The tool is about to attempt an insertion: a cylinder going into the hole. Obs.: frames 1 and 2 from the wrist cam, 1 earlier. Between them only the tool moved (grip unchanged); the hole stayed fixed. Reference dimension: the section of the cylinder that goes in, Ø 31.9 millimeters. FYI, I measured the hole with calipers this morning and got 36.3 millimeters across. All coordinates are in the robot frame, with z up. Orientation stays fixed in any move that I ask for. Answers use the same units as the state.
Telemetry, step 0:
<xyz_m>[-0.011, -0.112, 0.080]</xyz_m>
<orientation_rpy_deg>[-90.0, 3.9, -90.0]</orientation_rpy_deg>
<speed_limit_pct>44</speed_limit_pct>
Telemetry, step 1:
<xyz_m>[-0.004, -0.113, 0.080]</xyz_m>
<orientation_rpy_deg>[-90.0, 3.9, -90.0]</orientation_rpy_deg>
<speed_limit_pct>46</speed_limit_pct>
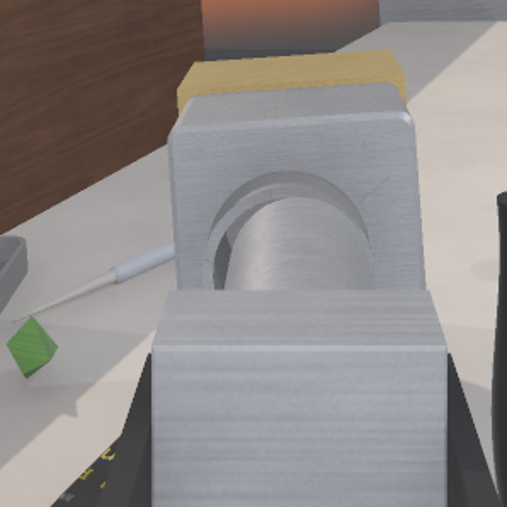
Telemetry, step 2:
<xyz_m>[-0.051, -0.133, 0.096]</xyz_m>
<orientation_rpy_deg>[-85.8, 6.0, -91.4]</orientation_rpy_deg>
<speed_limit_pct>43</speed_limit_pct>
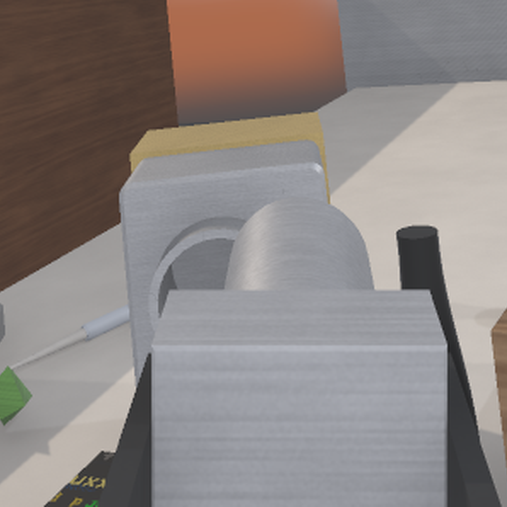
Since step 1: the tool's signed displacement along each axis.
[-0.047, -0.020, 0.016]
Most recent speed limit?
43%
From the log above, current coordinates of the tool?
[-0.051, -0.133, 0.096]
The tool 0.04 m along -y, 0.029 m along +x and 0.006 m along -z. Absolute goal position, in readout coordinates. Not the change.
[-0.022, -0.173, 0.090]
